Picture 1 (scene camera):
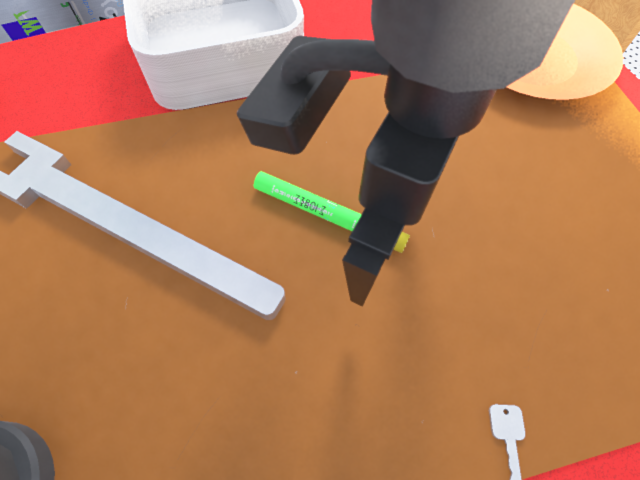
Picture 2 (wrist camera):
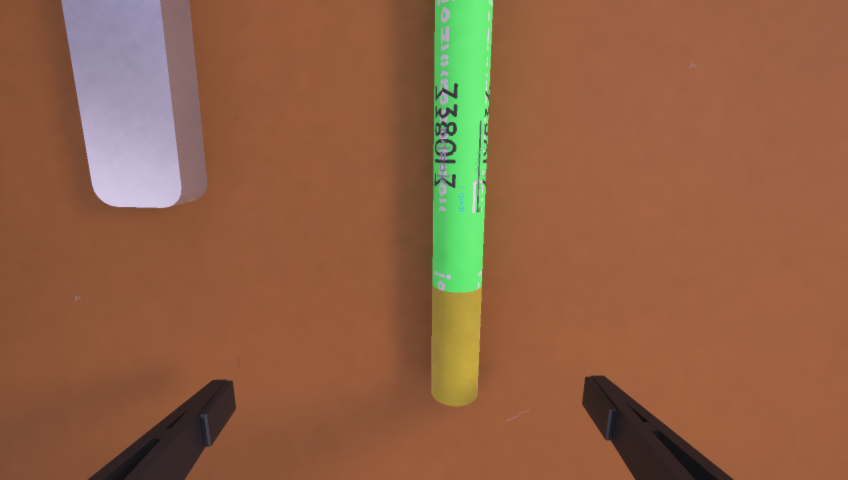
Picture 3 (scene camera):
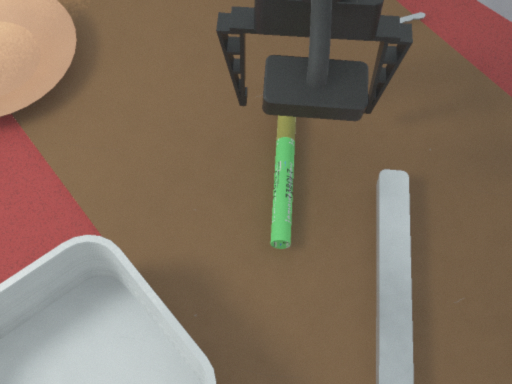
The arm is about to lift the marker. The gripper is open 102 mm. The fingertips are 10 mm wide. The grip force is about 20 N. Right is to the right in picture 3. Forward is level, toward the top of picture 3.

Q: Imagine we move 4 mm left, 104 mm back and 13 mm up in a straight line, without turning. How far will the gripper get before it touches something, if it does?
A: All the way
